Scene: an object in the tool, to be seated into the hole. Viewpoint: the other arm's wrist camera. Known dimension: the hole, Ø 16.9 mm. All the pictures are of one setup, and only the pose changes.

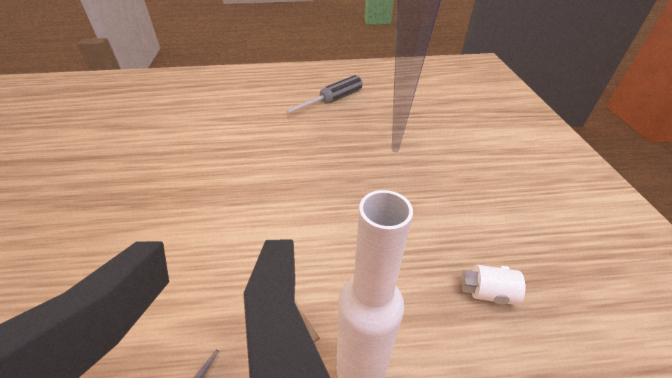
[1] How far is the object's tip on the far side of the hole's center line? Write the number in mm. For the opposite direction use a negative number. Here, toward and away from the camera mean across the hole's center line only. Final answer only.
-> 0

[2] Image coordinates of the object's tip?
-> (395, 150)

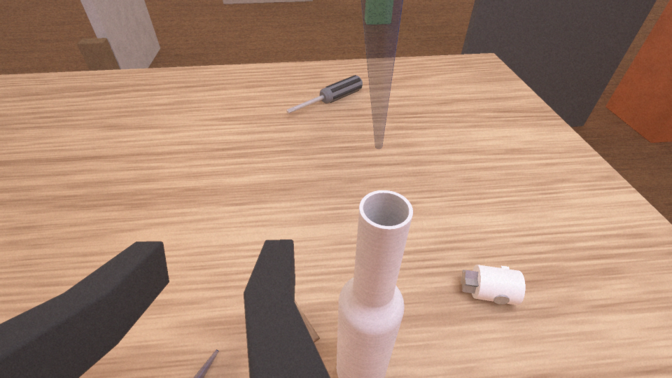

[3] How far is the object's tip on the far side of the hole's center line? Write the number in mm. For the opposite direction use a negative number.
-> 3

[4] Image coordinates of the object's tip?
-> (378, 147)

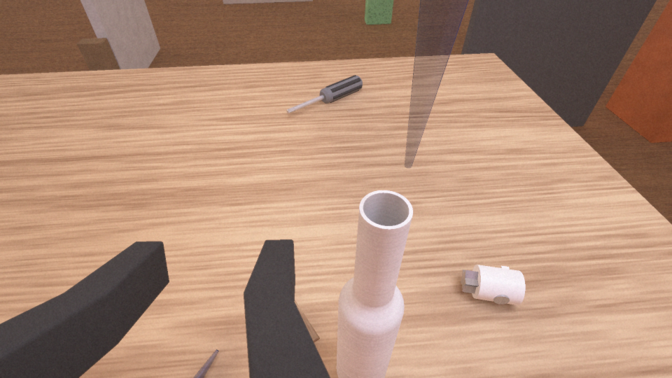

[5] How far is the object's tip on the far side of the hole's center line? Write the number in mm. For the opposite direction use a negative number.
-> -1

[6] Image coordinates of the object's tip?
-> (407, 166)

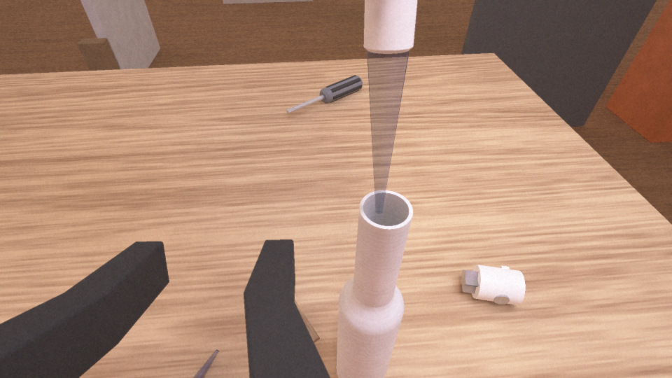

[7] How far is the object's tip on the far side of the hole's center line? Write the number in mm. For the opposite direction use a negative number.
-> -5

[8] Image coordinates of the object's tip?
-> (378, 212)
